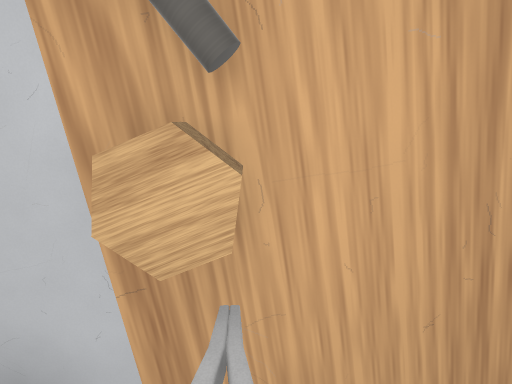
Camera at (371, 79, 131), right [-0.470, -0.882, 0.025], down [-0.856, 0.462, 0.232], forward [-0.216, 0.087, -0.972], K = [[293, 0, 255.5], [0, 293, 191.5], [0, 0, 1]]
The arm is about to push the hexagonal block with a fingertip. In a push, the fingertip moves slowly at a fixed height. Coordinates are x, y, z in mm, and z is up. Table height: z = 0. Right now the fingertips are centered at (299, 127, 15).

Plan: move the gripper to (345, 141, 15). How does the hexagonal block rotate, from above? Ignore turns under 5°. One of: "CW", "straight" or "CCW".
CW
